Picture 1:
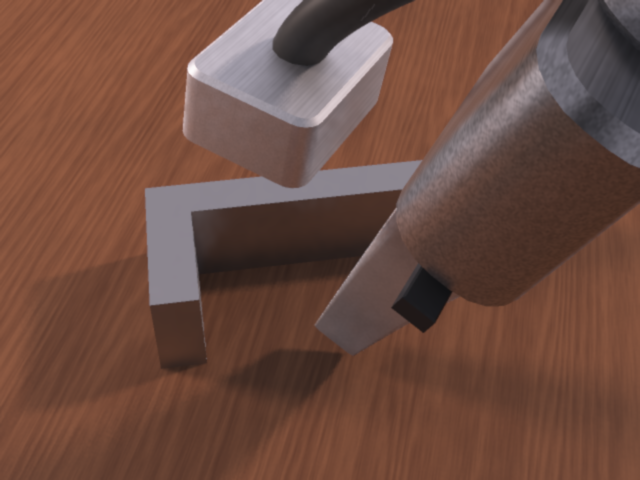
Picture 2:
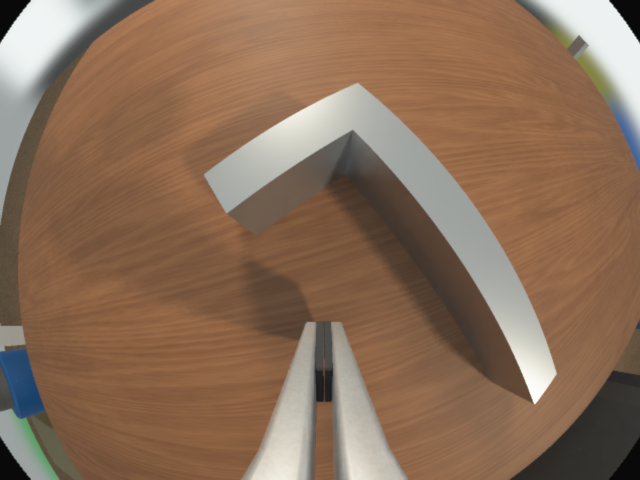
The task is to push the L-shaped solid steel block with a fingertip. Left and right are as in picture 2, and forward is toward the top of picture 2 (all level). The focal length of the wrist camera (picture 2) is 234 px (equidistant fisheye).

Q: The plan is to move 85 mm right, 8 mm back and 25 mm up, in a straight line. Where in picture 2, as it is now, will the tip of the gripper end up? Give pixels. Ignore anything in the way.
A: [563, 338]

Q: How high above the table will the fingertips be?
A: 33 mm

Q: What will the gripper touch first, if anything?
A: The L-shaped solid steel block
